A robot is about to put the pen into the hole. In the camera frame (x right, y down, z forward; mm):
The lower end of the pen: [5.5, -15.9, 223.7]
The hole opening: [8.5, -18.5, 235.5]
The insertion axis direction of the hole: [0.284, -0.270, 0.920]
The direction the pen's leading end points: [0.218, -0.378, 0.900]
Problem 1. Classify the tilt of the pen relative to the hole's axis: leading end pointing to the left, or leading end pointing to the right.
left
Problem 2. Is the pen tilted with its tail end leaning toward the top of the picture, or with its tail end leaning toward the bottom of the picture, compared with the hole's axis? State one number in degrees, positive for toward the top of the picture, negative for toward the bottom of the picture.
-6.3
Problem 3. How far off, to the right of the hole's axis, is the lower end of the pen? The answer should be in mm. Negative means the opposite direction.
+0.6
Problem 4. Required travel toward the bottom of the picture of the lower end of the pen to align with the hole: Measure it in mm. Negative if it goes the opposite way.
+0.8
